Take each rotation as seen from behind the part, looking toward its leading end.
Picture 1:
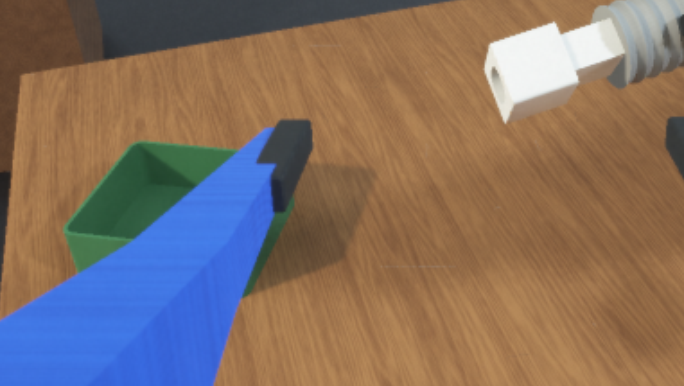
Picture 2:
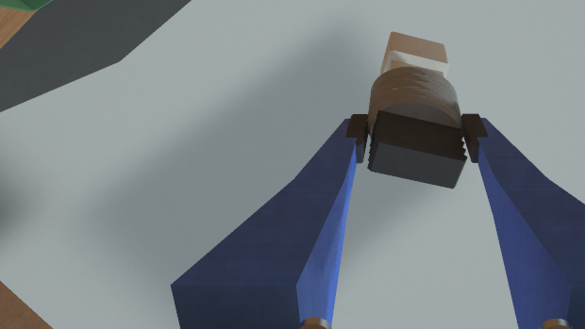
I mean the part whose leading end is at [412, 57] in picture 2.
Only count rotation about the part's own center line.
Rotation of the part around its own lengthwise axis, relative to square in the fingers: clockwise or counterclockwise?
Clockwise
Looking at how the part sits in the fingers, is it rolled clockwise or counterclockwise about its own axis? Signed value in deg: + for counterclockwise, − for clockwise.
-15
